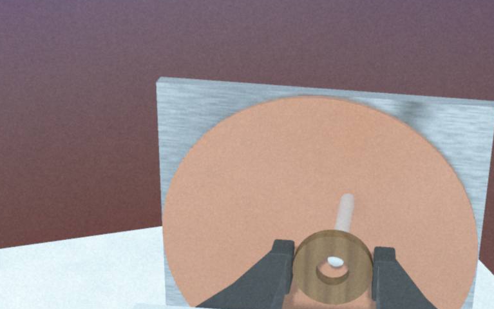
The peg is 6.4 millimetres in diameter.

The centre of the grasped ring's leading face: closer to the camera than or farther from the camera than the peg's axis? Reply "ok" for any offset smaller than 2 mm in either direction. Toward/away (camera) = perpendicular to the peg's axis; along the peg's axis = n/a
ok
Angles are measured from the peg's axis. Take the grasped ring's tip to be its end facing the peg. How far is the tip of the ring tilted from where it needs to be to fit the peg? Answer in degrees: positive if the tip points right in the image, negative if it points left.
-3.3°
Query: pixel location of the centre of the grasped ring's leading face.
(333, 263)
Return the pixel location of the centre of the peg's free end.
(335, 260)
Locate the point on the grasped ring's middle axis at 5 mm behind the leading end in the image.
(332, 270)
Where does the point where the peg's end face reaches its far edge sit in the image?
(334, 266)
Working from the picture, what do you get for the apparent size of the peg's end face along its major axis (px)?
13 px
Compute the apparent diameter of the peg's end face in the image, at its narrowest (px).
11 px
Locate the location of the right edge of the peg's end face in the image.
(342, 262)
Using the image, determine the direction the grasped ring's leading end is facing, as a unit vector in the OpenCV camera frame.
[0.09, -0.43, 0.90]
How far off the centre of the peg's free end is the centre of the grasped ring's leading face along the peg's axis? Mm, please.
2.8 mm
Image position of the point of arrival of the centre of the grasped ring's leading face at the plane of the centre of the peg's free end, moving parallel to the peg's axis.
(334, 259)
